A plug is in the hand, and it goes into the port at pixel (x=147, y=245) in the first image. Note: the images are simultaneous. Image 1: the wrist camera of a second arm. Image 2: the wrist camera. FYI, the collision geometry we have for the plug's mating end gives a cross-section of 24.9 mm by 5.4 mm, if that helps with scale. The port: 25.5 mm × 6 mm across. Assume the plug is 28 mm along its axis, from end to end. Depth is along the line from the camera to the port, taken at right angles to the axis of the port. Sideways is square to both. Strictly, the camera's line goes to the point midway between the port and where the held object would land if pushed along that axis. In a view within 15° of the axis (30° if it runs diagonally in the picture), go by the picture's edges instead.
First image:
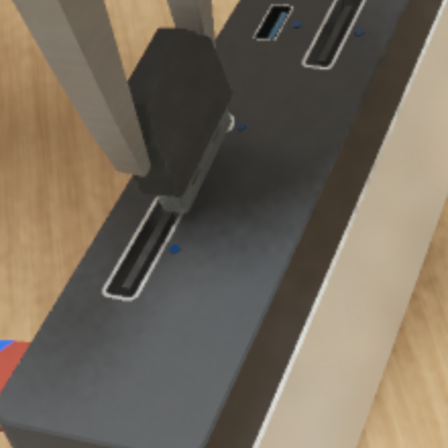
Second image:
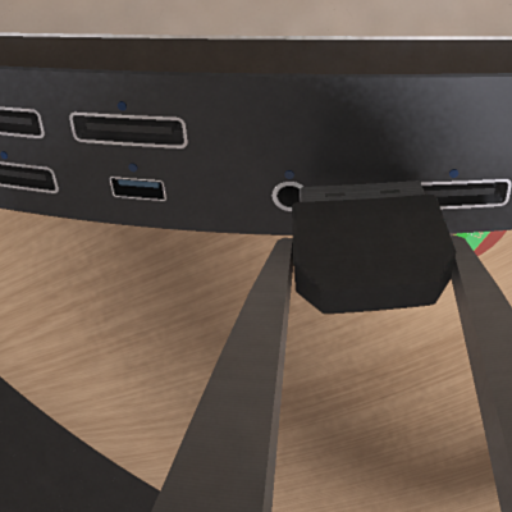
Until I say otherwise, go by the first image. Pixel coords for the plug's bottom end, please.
(199, 164)
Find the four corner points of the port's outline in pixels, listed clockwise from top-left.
(160, 195), (188, 199), (133, 298), (103, 293)
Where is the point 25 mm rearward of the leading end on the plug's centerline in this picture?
(159, 77)
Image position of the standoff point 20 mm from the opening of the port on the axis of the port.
(122, 172)
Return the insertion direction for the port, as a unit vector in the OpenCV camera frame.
[0.06, 0.72, 0.69]
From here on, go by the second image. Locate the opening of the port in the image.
(451, 195)
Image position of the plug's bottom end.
(360, 193)
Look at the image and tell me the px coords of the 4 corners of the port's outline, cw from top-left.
(393, 185), (509, 181), (505, 203), (391, 207)
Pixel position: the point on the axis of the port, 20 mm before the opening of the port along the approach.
(469, 255)
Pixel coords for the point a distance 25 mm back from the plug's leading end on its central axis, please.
(377, 283)
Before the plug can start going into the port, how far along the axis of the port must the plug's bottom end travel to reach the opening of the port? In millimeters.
3.1 mm
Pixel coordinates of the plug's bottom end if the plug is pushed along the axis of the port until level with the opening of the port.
(360, 185)
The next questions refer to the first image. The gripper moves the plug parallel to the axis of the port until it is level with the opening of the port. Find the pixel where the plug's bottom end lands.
(202, 175)
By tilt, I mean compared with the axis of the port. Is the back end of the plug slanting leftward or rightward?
It slants leftward.
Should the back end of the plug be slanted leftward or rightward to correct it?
It should be slanted rightward.
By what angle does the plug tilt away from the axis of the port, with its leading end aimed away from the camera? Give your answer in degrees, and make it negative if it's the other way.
+1
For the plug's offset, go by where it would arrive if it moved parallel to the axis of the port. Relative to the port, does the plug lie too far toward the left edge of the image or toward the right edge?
It lies too far toward the right edge.
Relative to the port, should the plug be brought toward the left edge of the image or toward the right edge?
It should be brought toward the left edge.
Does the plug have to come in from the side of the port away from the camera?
Yes
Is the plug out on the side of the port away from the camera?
Yes
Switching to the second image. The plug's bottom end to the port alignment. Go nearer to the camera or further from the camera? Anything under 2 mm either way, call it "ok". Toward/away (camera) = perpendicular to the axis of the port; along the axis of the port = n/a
Further
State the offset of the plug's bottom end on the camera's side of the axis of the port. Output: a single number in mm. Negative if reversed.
+7.0
